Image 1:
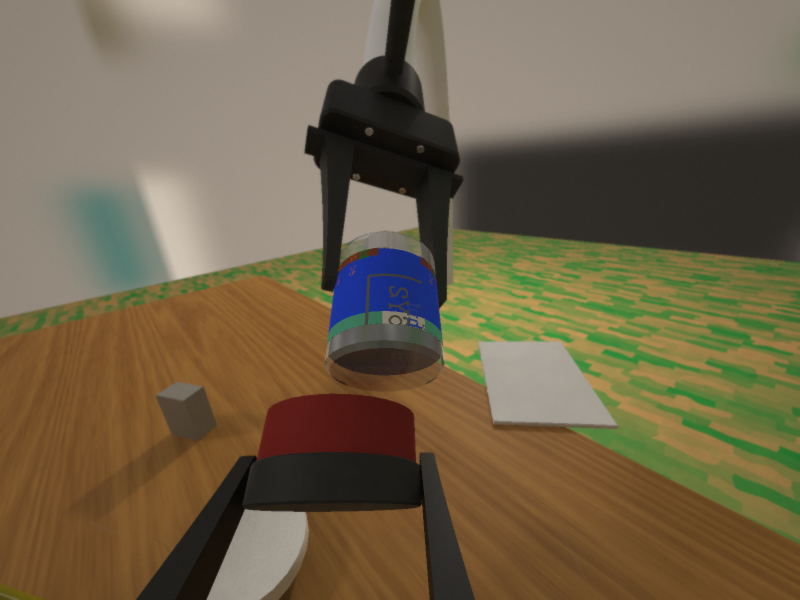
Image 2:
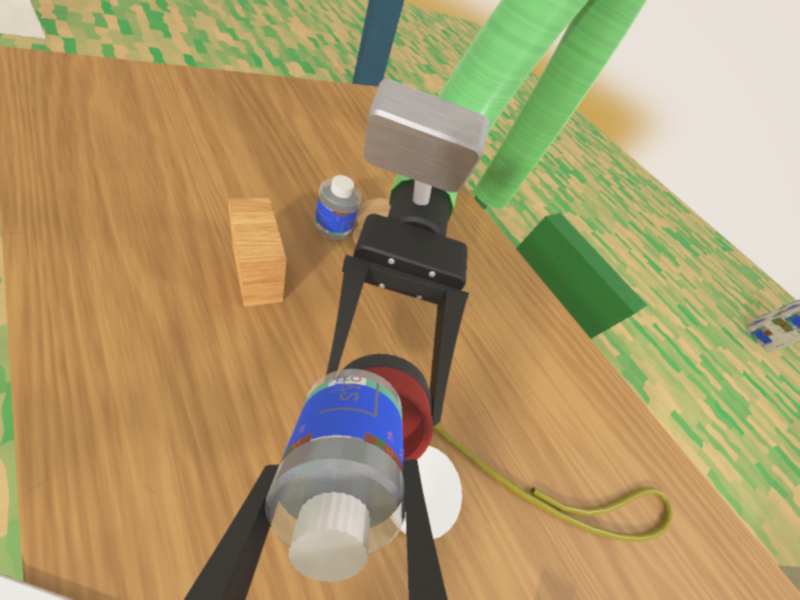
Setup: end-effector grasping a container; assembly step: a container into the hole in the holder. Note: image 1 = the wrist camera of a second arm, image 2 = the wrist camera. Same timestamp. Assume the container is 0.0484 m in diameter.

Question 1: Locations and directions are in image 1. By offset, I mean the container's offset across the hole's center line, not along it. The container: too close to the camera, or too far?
Too close
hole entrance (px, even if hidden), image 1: [342, 417]
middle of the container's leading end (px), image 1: [385, 372]
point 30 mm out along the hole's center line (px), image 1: [348, 354]
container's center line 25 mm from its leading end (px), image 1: [385, 319]
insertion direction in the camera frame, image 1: [0.02, 0.82, -0.57]
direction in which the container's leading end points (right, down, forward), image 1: [0.02, 0.82, -0.57]
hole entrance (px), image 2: [378, 432]
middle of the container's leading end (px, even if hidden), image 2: [354, 407]
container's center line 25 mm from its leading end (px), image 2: [347, 445]
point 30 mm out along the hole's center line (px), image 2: [376, 476]
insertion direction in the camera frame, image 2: [-0.02, -0.34, 0.94]
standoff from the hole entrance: 11.5 mm
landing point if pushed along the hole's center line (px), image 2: [356, 394]
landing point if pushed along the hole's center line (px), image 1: [384, 401]
